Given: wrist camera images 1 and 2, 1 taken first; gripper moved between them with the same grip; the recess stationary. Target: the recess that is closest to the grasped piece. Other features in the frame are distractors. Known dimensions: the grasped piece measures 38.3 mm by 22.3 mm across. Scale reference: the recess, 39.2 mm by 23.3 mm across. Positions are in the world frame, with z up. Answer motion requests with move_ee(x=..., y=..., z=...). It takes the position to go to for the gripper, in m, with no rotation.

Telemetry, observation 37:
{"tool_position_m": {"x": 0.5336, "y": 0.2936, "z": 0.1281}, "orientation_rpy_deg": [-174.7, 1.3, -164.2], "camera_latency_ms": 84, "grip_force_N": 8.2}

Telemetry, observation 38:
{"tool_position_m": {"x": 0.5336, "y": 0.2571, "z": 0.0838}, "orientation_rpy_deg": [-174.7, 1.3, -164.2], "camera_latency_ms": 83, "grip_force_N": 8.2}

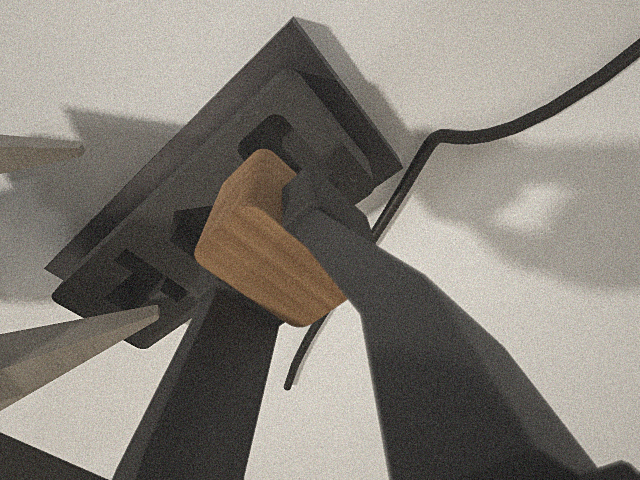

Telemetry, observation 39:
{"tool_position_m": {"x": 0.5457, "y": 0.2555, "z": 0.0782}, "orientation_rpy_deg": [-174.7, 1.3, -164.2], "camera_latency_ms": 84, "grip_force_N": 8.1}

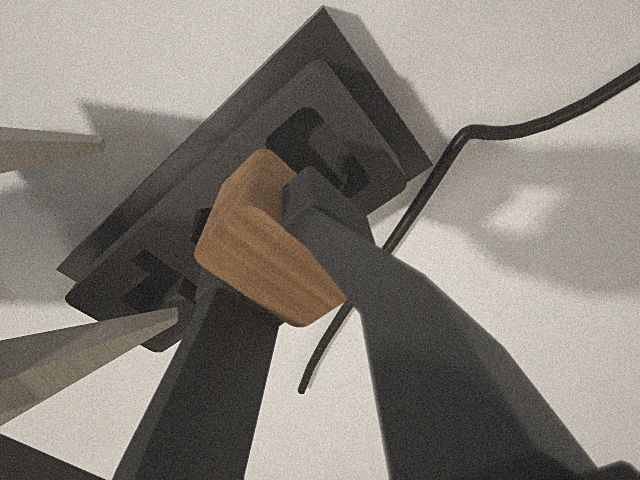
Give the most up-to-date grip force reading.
8.1 N
